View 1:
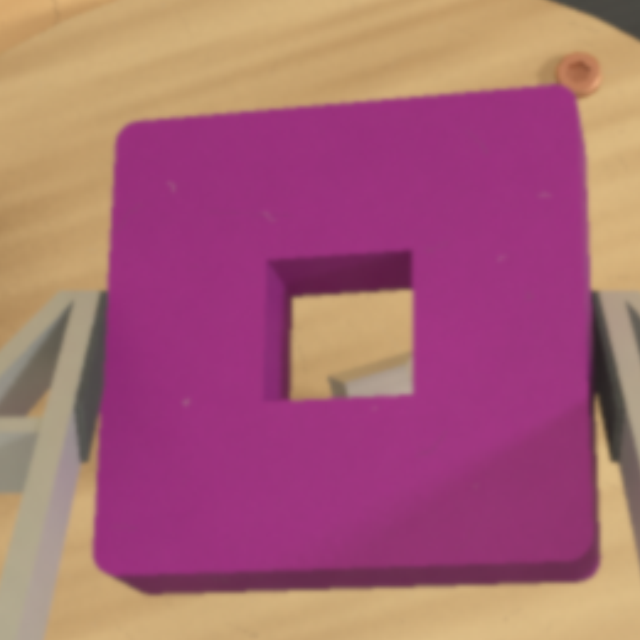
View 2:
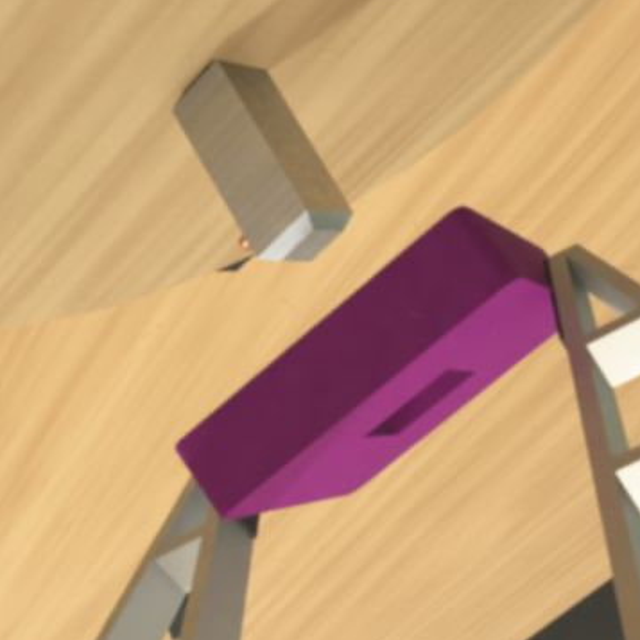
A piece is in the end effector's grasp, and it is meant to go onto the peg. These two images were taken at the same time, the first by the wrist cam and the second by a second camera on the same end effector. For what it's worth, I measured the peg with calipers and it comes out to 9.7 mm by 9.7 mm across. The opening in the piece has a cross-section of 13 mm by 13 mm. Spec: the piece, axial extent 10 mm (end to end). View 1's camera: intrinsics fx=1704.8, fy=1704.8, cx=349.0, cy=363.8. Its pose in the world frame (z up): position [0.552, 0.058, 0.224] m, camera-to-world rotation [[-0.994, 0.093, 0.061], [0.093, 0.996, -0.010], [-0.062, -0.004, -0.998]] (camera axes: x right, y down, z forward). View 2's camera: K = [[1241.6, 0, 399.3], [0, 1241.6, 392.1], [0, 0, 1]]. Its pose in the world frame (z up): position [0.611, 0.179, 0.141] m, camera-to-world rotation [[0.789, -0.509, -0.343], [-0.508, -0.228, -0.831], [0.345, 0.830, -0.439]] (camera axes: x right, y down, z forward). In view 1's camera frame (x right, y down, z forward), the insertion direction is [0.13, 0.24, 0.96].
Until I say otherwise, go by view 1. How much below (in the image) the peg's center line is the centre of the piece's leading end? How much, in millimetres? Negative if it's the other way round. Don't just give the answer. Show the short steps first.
Leading end at (360, 360), peg at (383, 403)
Gap along the axis ≈ 14.3 mm
Pushed straight on, it lands at (378, 395)
Its miss has a component of 8.5 px up in the image
Scale that way ≈ 9.81 px/mm
Offset = 8.5 / 9.81 = 0.9 mm
So: -0.9

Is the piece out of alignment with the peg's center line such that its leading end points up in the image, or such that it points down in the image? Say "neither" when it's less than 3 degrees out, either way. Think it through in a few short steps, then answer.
Leading end at (360, 360)
10 mm back along its center line: (337, 324)
If it were straight, that would be at (346, 331)
The difference has a component of 7.5 px up in the image
At about 11.24 px/mm, that's 7.5 / 11.24 = 0.7 mm
Its tail end leans asin(0.7 / 10) = 4° that way, so its leading end points down in the image
So: Down

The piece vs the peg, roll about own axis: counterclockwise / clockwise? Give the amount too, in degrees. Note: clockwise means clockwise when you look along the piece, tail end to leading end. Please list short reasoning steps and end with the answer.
Across its leading end, its midline runs from (139, 372) to (593, 347)
Matched to the peg, that would run from (144, 429) to (583, 288)
So it's rolled about 15° clockwise
So: 15 degrees clockwise
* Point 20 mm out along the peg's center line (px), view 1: (358, 353)
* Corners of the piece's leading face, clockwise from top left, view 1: (149, 166), (585, 130), (602, 582), (128, 596)
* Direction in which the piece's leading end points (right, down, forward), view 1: [0.21, 0.30, 0.93]
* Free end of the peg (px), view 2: (312, 246)
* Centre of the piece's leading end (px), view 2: (374, 339)
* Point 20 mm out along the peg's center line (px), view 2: (391, 379)
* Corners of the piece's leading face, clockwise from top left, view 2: (166, 449), (460, 200), (545, 248), (313, 438)
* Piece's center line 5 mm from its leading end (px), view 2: (398, 371)
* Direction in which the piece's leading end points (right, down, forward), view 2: [-0.58, -0.79, 0.20]
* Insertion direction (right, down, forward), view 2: [-0.50, -0.83, 0.24]
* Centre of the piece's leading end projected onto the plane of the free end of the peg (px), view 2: (318, 244)

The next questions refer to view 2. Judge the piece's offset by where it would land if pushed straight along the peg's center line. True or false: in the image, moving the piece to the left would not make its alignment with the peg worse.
True

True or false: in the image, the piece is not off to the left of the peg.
True
